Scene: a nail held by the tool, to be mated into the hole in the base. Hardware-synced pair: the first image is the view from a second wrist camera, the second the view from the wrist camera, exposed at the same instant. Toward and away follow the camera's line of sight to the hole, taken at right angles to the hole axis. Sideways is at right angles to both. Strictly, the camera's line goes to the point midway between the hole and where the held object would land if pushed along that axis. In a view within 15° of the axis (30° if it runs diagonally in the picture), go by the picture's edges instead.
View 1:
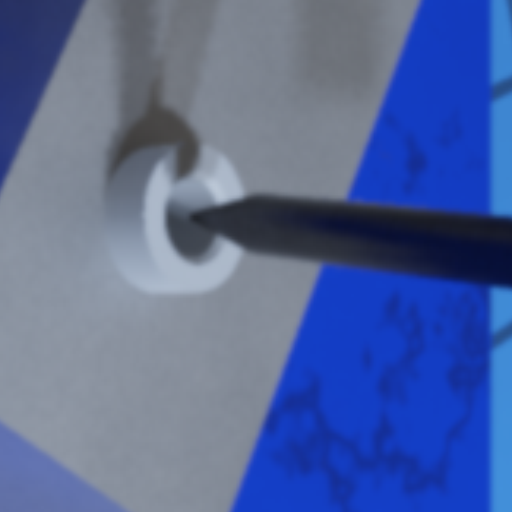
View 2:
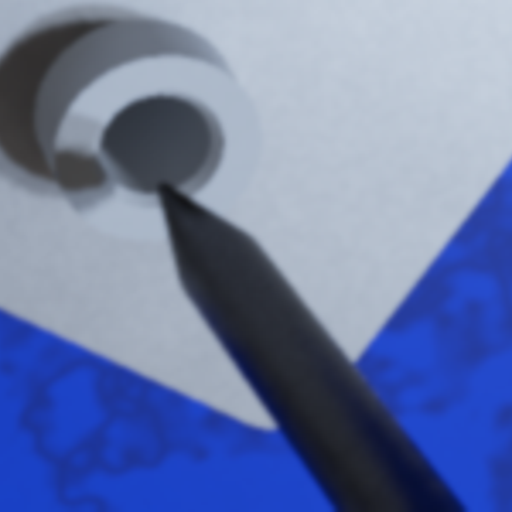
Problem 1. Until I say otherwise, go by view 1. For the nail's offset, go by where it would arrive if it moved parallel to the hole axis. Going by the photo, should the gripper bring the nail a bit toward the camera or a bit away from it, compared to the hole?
A bit away from the camera, 2.0 mm.
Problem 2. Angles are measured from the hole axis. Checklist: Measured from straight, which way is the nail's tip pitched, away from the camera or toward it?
The tip is pitched 3° away from the camera.
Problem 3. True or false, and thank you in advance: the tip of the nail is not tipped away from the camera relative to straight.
False
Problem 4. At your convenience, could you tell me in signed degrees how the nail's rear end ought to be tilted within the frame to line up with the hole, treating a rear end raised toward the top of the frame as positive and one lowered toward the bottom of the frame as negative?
+7°
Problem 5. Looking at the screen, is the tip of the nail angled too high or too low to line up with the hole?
Too high
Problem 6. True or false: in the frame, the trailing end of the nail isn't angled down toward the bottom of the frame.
False
